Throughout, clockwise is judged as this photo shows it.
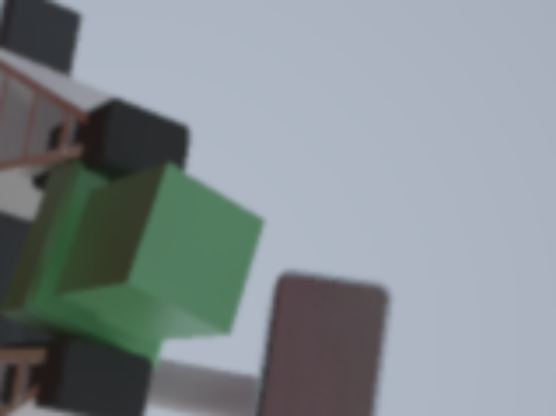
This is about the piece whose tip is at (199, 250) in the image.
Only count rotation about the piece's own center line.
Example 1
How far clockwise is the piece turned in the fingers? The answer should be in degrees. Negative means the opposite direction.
+10
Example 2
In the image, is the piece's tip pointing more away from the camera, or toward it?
Toward
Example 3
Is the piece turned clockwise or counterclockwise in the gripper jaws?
Clockwise
